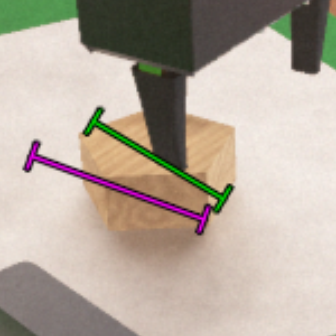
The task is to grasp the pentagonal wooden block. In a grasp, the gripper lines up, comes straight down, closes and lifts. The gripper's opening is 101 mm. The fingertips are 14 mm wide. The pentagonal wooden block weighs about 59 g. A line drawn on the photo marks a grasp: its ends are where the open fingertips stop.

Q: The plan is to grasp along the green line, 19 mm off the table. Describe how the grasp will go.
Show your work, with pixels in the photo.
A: Open fingertips: (93, 121) and (223, 198)
Way in: clear.
The fingers overlap it by 9 mm from their tips.
Width at the pads: 69 mm
Once gripped, the pads press on it head-on.
Weight: about 59 g
Center of mass: (158, 168), 3 mm horizontally from the middle of where it's gripped
The pads can hold that.
Answer: It's held firmly, and lifts cleanly.
